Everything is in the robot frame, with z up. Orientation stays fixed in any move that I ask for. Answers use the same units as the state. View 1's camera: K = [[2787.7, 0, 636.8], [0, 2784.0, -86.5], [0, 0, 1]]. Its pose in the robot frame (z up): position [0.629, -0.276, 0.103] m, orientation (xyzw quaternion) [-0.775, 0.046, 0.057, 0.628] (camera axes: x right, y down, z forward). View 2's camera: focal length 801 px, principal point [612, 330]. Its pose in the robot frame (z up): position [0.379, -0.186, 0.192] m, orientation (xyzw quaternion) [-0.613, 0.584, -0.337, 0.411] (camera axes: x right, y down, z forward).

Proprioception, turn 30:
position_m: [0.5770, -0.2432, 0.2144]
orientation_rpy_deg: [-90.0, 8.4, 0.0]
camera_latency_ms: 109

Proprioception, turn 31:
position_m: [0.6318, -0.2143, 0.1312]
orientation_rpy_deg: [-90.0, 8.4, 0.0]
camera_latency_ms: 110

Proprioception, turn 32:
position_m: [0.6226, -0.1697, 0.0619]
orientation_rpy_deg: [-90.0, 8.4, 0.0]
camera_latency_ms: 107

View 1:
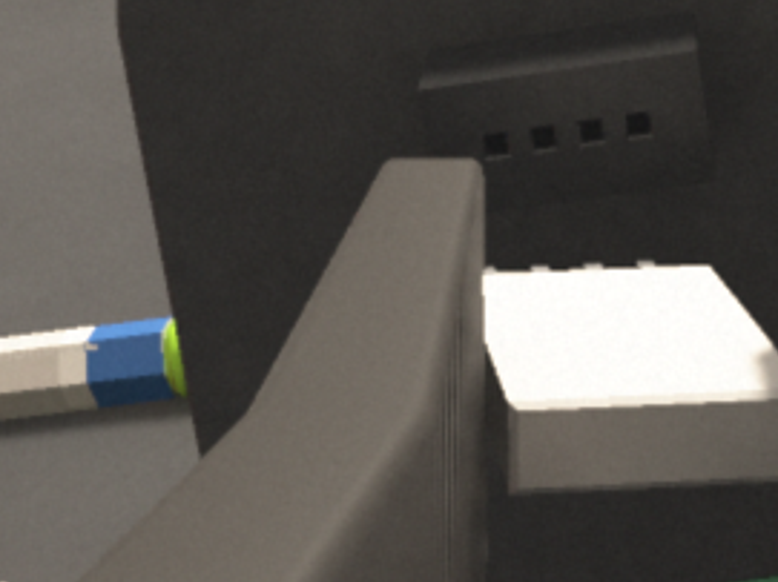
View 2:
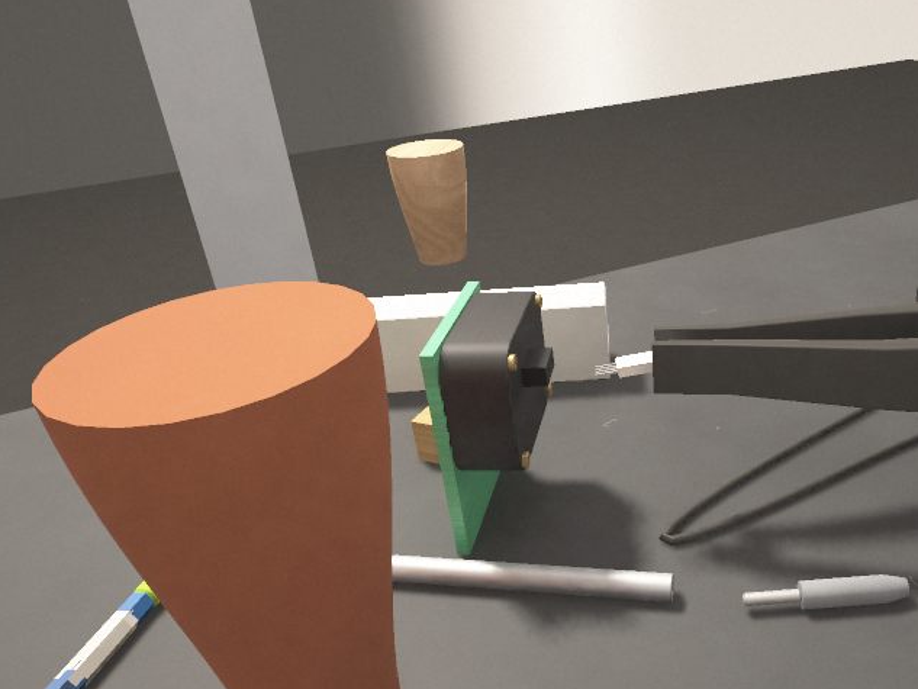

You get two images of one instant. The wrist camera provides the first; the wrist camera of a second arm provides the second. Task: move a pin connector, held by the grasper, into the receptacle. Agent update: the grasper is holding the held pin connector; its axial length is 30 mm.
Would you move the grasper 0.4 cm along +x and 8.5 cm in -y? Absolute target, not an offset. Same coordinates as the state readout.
[0.6266, -0.2547, 0.0619]
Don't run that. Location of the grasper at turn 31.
[0.6318, -0.2143, 0.1312]
